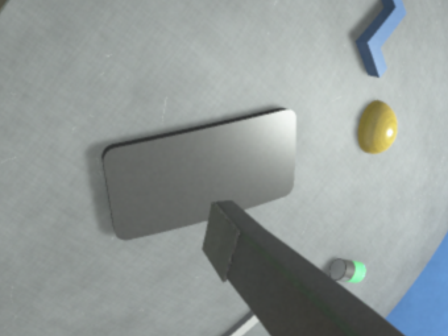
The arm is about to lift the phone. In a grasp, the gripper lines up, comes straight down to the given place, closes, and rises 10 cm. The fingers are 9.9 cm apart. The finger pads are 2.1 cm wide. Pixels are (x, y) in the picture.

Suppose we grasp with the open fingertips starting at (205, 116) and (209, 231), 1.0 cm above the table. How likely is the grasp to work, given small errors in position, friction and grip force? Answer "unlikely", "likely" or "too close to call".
too close to call
